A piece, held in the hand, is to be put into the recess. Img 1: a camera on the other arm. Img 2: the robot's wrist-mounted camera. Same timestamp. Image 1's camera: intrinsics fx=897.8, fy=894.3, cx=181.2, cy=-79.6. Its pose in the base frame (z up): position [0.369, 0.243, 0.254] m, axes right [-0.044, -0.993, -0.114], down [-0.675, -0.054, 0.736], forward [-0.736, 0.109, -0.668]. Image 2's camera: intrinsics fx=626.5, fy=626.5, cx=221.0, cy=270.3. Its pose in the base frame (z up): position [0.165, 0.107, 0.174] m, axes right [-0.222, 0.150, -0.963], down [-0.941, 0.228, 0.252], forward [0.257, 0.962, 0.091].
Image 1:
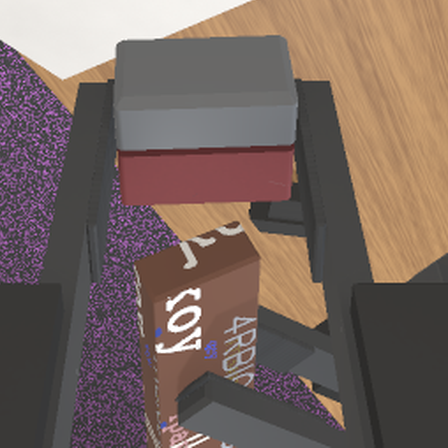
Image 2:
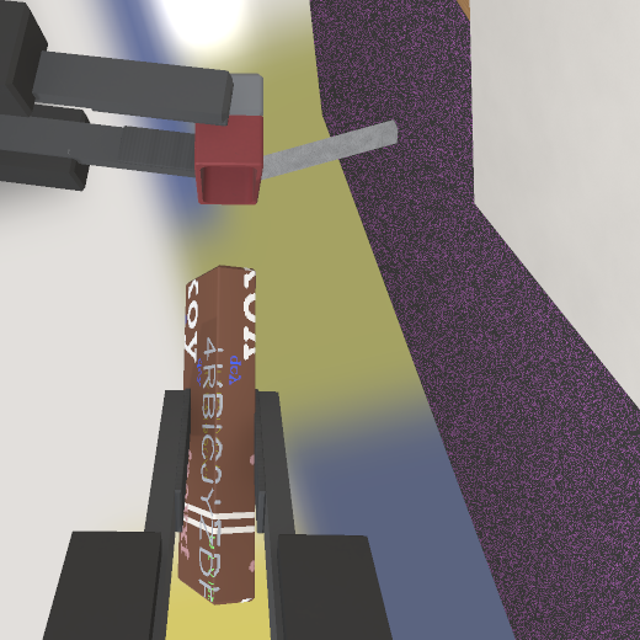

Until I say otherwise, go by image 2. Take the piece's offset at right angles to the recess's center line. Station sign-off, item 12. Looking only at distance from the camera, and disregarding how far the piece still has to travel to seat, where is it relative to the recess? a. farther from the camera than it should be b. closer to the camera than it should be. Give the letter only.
a

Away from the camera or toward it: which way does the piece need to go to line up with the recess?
toward

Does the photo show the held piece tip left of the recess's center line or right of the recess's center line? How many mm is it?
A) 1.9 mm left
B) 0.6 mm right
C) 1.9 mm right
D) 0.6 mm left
A

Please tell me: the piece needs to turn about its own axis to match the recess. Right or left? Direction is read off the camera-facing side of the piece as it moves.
left

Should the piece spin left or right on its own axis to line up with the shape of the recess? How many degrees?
left, 23 degrees

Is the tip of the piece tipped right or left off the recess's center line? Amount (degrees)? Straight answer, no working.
0 degrees

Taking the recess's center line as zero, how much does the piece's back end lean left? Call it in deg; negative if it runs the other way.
0

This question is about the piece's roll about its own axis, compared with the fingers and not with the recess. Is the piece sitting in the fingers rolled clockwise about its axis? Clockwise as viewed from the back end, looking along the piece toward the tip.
yes
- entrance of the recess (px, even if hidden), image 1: (203, 167)
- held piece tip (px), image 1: (197, 257)
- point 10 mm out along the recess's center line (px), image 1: (204, 204)
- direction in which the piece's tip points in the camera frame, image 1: [-0.02, -0.83, -0.56]
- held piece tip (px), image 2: (219, 275)
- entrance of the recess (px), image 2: (228, 186)
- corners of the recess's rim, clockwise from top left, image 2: (199, 166), (257, 166), (252, 203), (203, 203)
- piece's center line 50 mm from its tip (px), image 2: (215, 491)
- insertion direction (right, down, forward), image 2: [0.02, -0.97, 0.23]
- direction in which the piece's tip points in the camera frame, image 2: [0.02, -0.97, 0.23]
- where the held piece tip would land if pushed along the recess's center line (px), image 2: (220, 188)
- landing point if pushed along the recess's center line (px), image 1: (196, 176)

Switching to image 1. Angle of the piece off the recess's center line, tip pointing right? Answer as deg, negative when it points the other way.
0

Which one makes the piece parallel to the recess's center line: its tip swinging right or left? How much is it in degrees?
0 degrees
